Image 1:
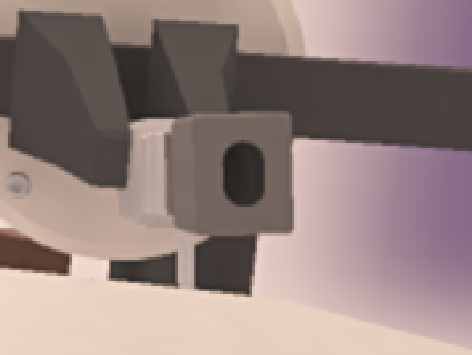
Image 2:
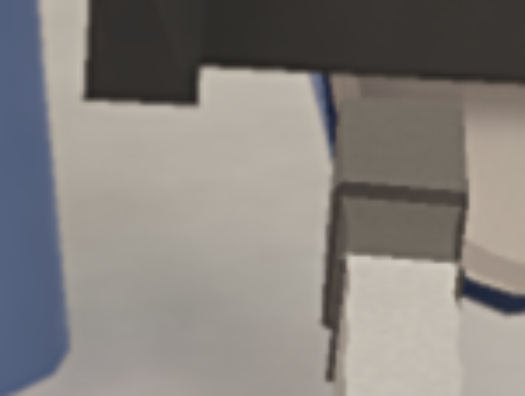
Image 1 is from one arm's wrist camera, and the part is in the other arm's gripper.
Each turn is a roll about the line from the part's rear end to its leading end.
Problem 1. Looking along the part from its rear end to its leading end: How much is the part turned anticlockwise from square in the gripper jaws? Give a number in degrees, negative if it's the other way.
-5.4
